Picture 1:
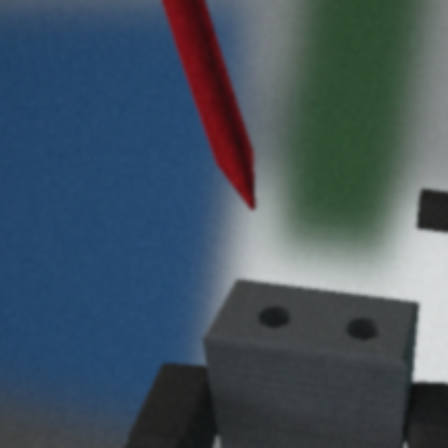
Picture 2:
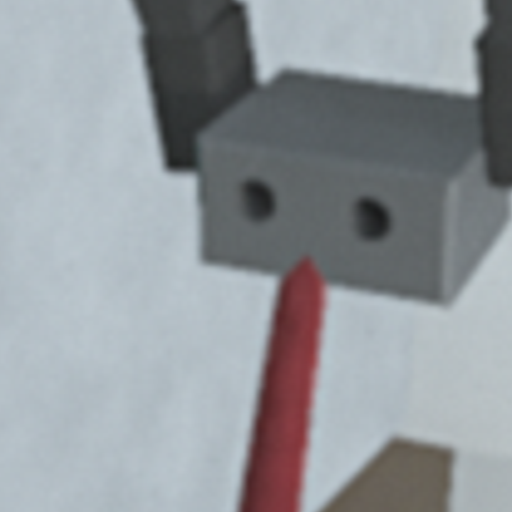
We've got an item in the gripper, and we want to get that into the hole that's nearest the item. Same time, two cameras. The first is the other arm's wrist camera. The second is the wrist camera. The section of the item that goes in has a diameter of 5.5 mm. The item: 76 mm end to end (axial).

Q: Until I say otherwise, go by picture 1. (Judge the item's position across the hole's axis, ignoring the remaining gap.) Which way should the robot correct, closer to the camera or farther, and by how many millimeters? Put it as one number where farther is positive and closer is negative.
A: +4.5 mm

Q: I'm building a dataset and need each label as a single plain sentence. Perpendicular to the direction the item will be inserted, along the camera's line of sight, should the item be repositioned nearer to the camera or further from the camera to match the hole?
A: It should be repositioned further from the camera.

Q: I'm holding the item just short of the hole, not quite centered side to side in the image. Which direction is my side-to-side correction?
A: Rightward.

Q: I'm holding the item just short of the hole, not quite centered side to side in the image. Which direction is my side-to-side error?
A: Leftward.

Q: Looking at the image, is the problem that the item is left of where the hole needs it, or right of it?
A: It's left of it.

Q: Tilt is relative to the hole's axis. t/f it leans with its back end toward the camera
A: false

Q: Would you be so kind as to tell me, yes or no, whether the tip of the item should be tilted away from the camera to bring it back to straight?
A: Yes

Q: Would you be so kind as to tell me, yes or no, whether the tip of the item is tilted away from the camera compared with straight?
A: No

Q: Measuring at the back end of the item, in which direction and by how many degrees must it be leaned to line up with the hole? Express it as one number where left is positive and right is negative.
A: -16°
